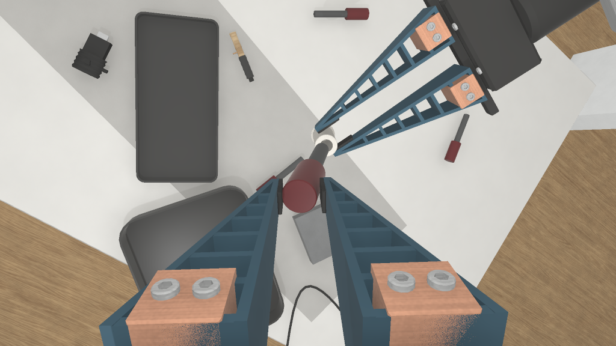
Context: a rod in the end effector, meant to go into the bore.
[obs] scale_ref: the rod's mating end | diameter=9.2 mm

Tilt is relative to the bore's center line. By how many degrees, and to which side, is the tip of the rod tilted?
11° to the right
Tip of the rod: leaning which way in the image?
Right
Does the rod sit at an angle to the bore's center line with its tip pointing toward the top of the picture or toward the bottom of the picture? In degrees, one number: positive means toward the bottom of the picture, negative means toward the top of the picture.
-1
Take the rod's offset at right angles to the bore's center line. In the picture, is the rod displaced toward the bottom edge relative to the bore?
No
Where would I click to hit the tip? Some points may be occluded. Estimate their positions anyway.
(321, 149)
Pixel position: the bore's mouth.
(326, 145)
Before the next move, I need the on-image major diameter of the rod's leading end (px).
12
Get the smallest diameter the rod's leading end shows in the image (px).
12
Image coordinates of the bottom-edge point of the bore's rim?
(326, 152)
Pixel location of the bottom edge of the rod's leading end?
(321, 155)
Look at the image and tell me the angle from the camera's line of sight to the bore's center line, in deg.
14
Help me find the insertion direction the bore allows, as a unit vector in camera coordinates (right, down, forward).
[-0.02, -0.31, 0.95]
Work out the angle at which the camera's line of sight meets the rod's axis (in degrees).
17
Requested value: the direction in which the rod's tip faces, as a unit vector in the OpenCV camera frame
[0.17, -0.33, 0.93]
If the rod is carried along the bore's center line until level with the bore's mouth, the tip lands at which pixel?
(319, 139)
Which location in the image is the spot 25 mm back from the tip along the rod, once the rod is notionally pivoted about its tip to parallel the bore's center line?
(324, 160)
